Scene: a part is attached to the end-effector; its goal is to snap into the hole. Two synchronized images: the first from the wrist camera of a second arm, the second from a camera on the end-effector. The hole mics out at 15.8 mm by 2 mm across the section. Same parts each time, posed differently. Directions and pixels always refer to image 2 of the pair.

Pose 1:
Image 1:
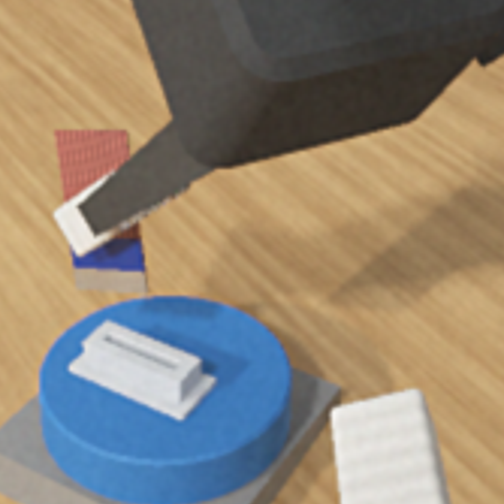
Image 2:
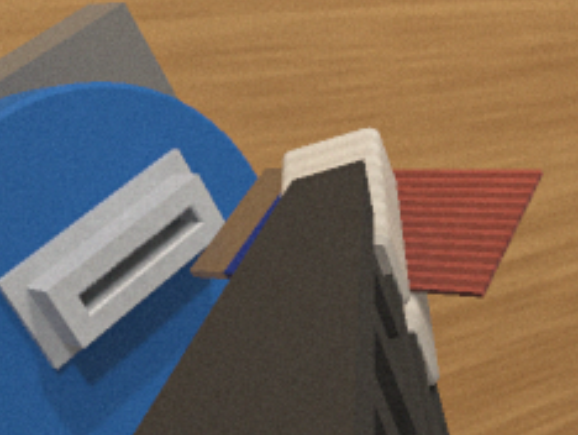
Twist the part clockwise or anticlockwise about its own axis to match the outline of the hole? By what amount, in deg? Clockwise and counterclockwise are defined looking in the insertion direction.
clockwise, 6 degrees
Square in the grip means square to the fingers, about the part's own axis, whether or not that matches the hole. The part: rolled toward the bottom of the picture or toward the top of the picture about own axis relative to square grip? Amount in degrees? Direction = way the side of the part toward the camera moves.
down, 5 degrees
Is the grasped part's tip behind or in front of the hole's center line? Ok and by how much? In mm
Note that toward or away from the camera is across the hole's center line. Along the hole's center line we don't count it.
behind, 1.8 mm
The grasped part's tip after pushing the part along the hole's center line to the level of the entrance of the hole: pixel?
[162, 215]

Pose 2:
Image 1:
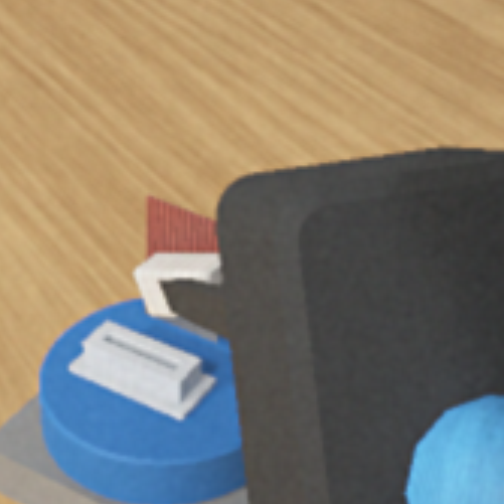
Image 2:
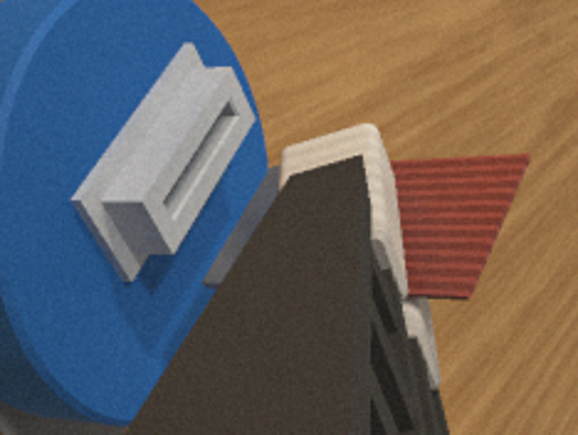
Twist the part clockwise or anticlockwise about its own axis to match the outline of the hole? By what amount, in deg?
clockwise, 6 degrees
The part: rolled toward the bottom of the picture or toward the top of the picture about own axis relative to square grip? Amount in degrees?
down, 14 degrees
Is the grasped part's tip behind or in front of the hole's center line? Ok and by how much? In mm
in front, 2.3 mm
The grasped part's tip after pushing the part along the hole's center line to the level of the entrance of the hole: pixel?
[191, 224]

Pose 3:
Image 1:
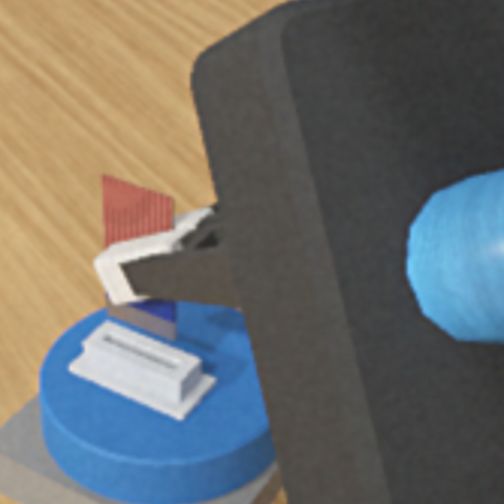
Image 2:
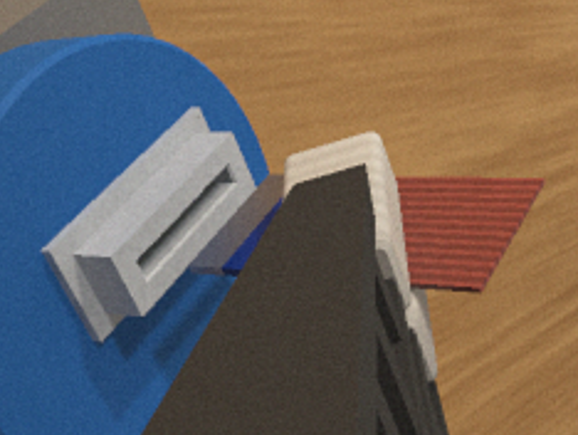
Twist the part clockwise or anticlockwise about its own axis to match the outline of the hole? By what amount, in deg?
0 degrees
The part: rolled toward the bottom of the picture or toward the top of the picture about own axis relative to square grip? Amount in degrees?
0 degrees
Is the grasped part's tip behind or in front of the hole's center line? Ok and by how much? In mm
0.0 mm
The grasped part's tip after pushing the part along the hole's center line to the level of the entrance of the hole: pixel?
[189, 220]
